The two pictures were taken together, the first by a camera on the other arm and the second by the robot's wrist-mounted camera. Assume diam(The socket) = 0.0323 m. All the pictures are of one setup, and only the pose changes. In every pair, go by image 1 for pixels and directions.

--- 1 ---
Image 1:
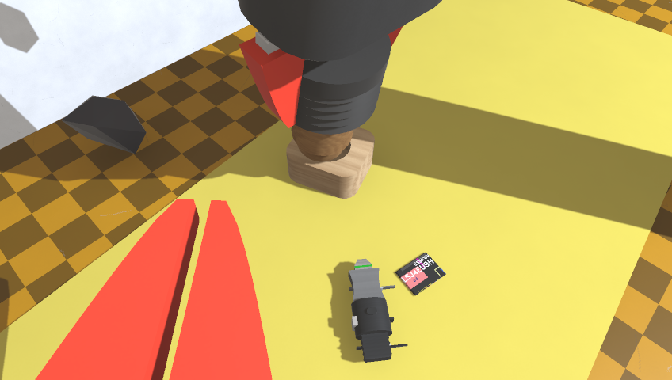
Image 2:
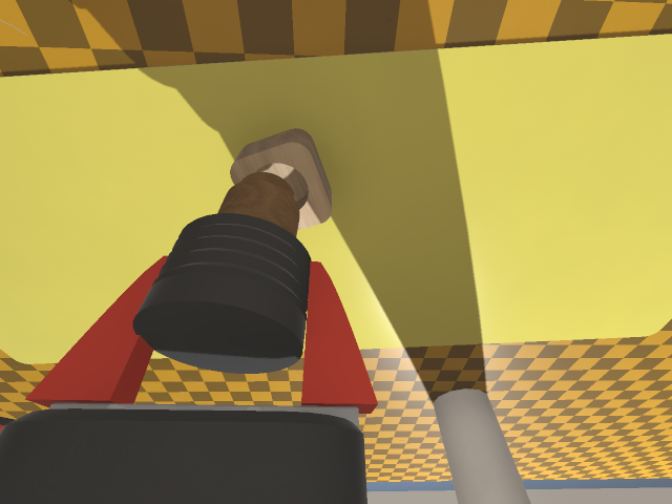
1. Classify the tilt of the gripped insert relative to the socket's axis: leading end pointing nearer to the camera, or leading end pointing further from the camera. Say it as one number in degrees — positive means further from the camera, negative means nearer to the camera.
+9
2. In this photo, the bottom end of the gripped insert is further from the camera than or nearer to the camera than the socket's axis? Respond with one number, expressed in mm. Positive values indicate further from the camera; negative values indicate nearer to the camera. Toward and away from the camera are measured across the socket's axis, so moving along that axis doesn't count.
-4.2
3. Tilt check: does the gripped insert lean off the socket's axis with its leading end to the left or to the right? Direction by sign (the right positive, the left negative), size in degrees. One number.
-5
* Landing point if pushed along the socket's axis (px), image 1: (320, 148)

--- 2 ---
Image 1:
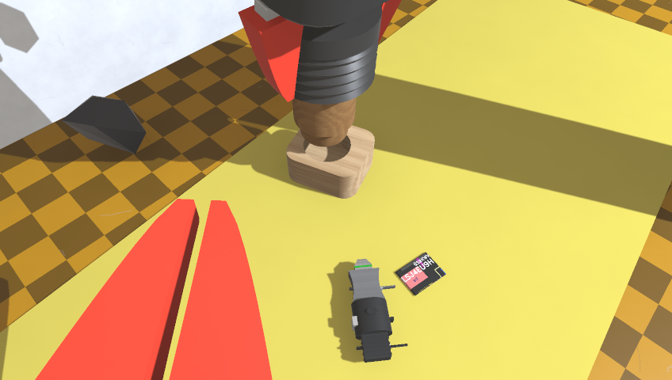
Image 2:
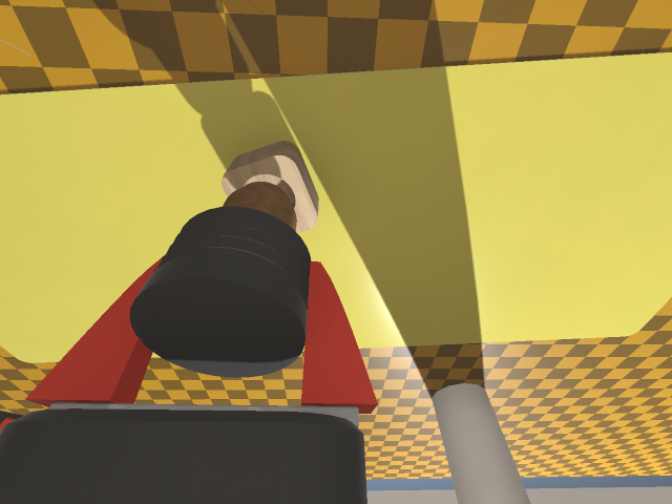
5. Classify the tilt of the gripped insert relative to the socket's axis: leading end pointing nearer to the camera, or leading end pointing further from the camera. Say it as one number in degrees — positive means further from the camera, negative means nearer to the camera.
+1
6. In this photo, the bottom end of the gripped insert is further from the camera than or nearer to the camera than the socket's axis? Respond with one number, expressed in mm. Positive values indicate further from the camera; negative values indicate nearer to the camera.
+1.7
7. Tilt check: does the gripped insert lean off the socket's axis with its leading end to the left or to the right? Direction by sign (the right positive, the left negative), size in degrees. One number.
0
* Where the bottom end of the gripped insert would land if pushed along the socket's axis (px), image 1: (324, 142)
